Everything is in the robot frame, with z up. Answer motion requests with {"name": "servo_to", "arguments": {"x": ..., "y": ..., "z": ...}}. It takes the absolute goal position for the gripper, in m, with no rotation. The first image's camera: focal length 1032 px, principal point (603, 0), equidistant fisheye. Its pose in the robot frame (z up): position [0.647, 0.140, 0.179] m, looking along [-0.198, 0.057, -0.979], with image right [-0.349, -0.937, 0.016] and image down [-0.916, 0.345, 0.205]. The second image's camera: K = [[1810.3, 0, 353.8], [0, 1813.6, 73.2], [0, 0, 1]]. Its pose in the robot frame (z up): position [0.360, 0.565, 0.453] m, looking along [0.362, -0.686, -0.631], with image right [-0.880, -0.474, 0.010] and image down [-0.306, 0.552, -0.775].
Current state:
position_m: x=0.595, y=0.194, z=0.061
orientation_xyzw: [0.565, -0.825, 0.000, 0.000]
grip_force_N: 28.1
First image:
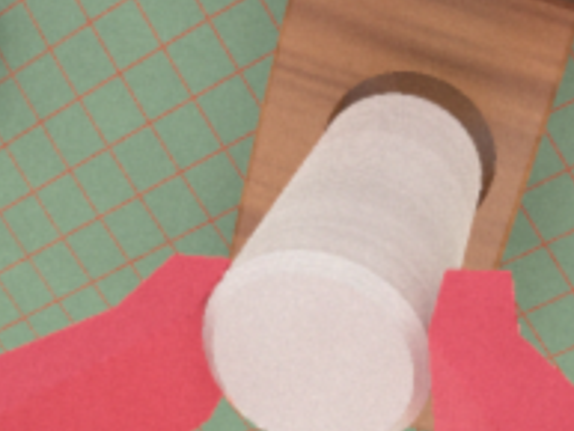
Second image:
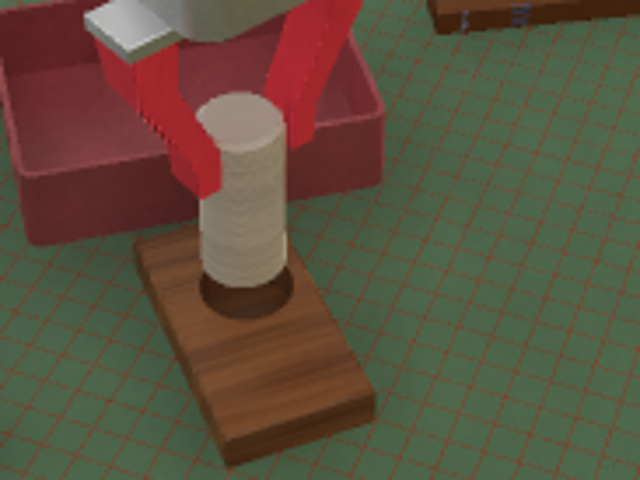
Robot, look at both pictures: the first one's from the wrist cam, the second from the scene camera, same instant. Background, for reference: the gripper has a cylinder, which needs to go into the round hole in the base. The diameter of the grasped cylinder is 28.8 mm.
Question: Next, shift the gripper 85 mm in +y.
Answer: {"name": "servo_to", "arguments": {"x": 0.595, "y": 0.279, "z": 0.061}}
